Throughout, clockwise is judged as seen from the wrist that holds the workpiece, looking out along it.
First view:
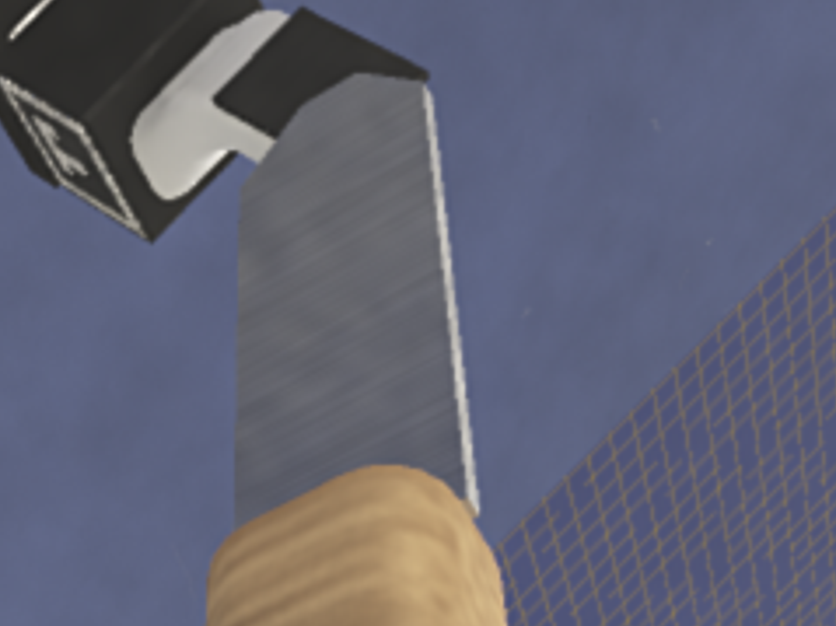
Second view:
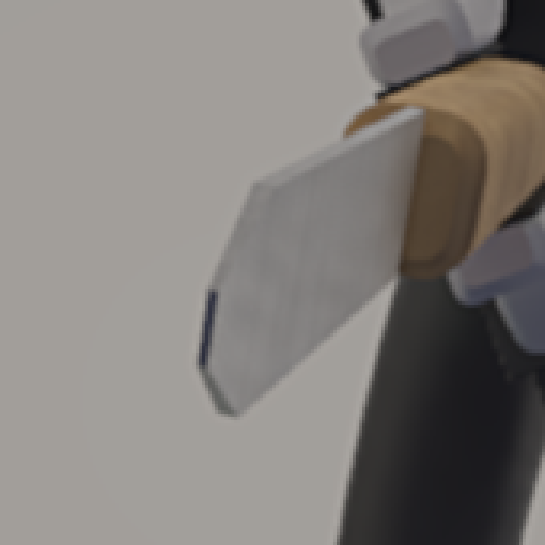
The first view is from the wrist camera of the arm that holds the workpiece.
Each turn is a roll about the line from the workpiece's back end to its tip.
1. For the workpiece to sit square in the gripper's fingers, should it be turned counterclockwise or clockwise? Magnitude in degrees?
32 deg clockwise
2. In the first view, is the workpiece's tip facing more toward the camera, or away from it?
away
